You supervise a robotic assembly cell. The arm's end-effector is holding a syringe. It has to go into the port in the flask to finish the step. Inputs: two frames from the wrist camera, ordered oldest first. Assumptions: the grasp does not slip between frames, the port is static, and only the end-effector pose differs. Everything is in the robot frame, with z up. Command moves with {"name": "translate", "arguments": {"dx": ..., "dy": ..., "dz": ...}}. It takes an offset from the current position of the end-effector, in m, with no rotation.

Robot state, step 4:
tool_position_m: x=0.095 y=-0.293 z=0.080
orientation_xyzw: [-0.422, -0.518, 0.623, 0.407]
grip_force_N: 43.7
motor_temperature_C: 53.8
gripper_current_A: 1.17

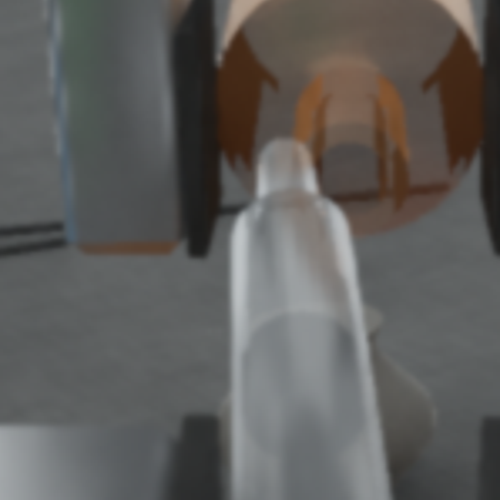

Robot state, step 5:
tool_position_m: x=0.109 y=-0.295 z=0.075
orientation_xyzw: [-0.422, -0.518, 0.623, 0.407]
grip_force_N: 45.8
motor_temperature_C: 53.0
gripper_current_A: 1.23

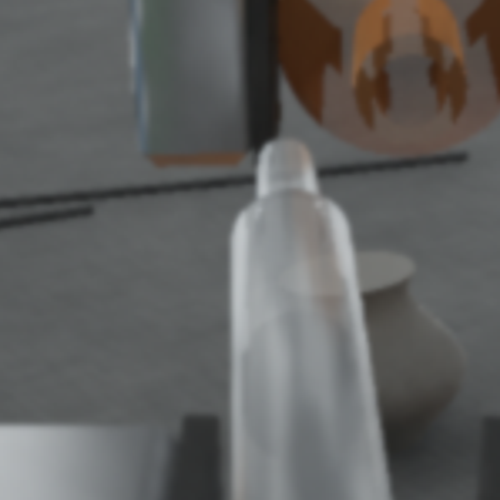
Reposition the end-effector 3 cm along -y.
{"name": "translate", "arguments": {"dx": 0.000, "dy": -0.030, "dz": 0.000}}
